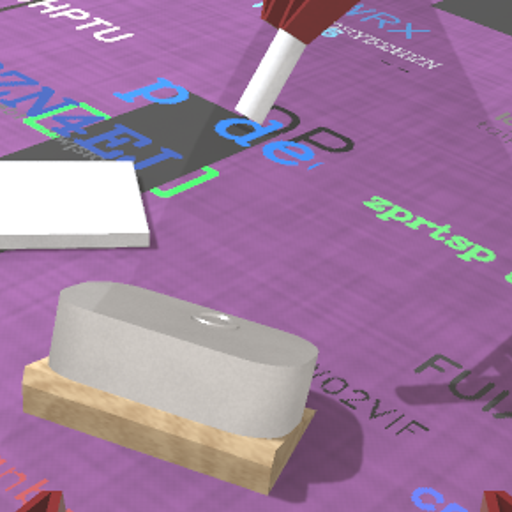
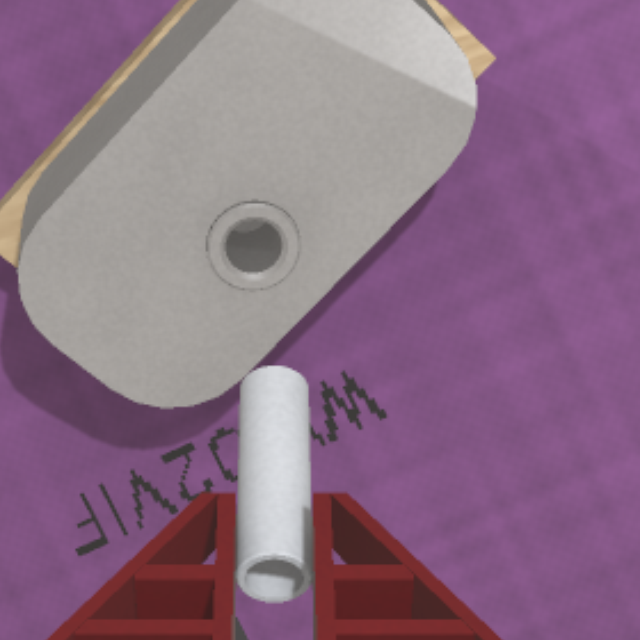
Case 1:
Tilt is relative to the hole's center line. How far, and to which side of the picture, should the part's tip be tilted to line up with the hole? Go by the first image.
17° to the right

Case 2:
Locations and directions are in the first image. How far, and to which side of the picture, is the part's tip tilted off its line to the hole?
17° to the left

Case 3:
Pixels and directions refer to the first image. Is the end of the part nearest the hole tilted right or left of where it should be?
left

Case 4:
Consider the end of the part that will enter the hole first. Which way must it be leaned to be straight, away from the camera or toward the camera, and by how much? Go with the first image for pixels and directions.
Away from the camera, 2°

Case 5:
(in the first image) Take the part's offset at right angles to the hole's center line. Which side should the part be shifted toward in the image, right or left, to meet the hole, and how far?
Right, 3 mm

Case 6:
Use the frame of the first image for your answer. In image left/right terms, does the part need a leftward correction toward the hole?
No

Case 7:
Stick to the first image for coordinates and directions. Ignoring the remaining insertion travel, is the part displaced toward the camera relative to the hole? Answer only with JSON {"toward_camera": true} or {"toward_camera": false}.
{"toward_camera": true}
